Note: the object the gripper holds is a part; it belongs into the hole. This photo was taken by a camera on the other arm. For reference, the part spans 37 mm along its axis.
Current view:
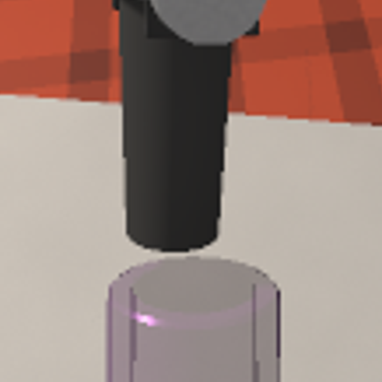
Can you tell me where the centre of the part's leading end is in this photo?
(172, 231)
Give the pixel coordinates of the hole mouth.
(193, 287)
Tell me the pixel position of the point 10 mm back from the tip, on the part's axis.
(174, 125)
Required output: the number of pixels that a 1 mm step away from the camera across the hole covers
4.4
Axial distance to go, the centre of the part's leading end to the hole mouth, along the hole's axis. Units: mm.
3.3 mm
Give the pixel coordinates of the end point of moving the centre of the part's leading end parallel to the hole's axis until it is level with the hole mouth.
(172, 267)
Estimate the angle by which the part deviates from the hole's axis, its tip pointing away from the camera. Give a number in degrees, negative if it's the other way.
5
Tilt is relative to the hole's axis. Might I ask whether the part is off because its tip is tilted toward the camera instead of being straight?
No
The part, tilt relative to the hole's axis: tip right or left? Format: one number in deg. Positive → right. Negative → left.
-1
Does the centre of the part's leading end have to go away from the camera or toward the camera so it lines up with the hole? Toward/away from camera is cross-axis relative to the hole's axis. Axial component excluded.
toward
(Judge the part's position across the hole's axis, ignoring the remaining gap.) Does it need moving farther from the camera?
No.
